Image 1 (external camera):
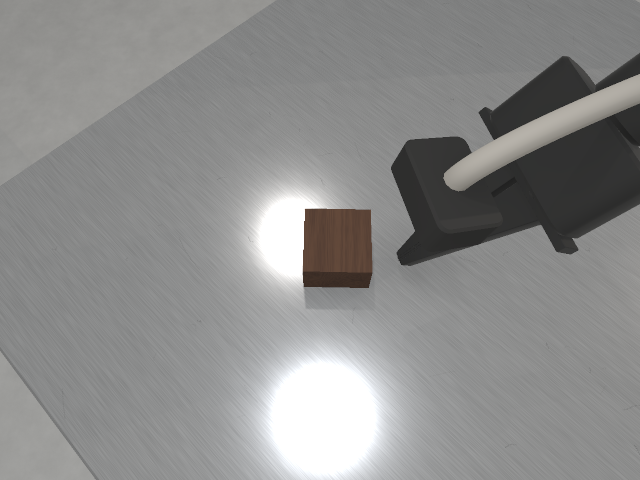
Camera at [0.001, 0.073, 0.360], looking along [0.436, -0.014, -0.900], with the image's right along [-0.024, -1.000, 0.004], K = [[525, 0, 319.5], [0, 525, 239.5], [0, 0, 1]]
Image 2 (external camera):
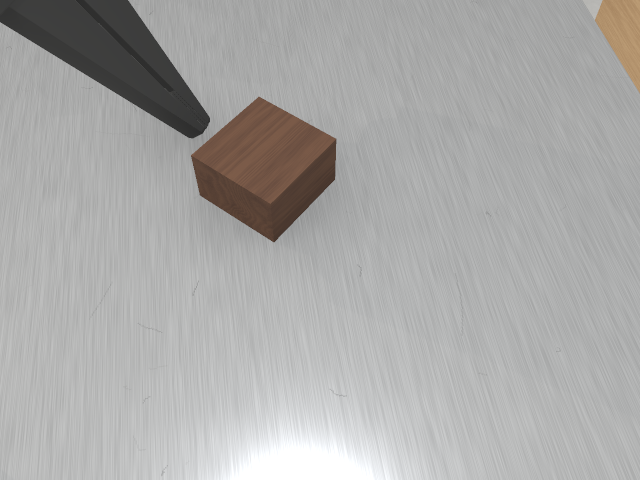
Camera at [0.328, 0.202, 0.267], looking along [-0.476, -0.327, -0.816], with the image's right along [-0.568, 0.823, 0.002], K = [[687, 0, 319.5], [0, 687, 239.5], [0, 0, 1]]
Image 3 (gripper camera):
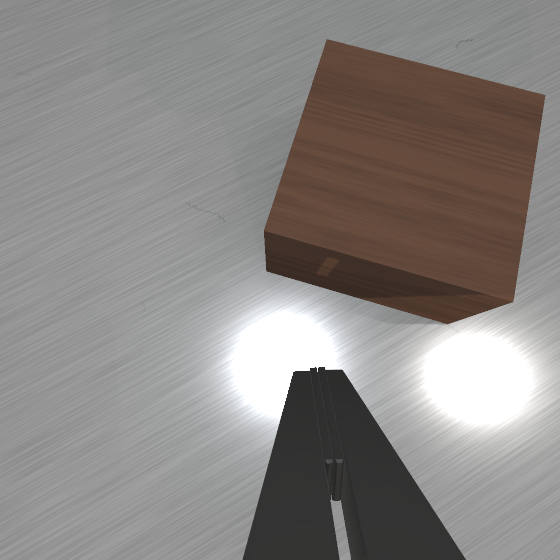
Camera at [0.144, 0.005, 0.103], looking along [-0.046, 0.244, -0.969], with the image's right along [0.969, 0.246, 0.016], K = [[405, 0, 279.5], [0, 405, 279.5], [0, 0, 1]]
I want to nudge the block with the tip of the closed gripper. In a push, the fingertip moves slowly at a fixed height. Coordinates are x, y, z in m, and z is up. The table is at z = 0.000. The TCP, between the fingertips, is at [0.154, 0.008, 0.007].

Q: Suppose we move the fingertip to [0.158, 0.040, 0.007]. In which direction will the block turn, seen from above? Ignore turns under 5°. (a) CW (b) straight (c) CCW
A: b
